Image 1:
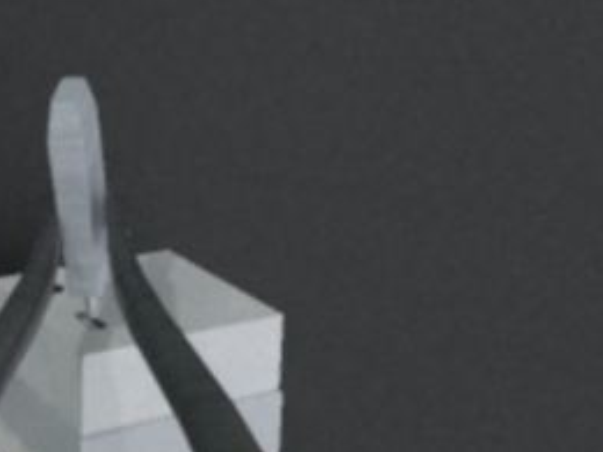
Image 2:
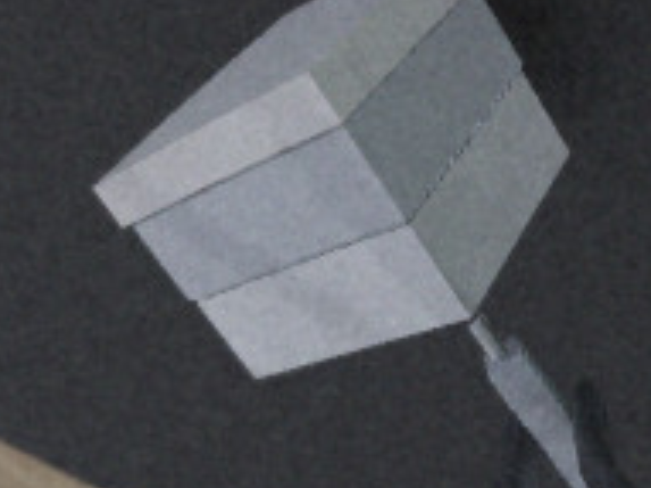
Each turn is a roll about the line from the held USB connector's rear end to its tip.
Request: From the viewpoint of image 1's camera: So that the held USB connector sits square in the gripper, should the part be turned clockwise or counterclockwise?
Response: counterclockwise
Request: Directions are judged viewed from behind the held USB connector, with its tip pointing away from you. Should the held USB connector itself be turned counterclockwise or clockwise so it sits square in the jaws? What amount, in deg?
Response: 10.1 degrees counterclockwise
